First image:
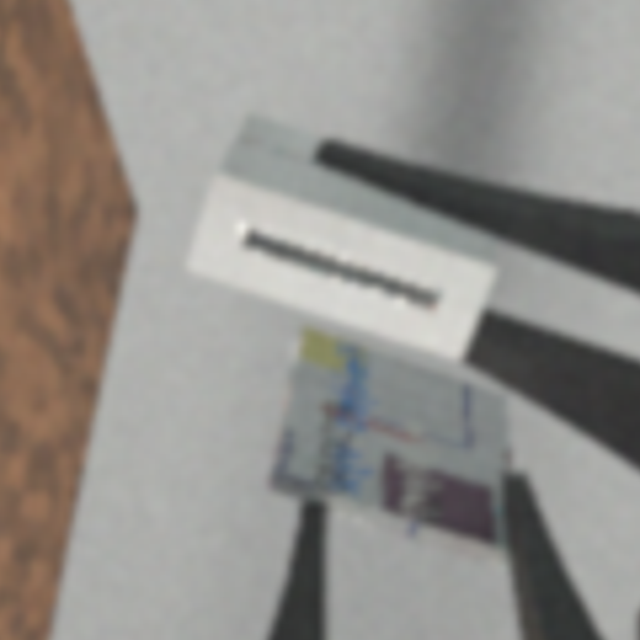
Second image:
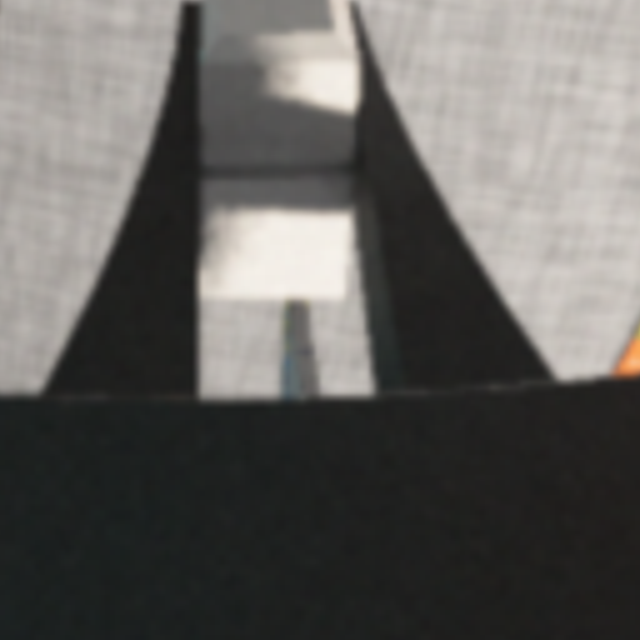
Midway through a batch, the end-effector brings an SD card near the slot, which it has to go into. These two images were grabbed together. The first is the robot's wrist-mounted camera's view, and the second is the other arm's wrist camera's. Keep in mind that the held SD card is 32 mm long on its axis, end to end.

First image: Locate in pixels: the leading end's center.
(402, 368)
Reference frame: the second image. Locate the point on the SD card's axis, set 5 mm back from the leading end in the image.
(302, 376)
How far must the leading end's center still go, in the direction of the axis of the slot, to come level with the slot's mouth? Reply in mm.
12.4 mm
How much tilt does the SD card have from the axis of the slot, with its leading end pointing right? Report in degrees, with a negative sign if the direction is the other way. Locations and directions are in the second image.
0
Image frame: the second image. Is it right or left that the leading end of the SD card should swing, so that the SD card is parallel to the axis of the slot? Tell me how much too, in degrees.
0 deg
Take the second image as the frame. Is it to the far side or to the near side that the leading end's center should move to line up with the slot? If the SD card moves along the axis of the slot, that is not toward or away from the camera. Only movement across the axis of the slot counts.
far side
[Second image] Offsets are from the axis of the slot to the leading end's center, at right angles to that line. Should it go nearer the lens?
No
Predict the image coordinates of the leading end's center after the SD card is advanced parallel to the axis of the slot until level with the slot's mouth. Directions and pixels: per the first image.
(407, 322)
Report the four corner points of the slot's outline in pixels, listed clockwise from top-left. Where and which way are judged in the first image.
(245, 227), (440, 292), (433, 310), (239, 245)
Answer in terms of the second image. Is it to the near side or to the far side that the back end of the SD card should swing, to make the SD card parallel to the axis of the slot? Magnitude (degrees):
2 deg to the far side
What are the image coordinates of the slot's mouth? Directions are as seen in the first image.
(339, 269)
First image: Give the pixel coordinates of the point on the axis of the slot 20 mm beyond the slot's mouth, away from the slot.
(322, 340)
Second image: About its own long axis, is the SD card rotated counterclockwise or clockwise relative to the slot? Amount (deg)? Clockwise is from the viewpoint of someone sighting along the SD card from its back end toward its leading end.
2 deg clockwise
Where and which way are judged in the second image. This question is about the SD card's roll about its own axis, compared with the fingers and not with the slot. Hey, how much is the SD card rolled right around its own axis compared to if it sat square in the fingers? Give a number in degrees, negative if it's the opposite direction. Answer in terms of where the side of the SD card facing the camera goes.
22
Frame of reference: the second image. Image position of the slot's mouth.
(267, 190)
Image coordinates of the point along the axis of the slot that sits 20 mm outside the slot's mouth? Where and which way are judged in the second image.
(263, 333)
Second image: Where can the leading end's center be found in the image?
(304, 340)
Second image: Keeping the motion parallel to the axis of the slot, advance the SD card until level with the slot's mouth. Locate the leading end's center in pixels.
(309, 248)
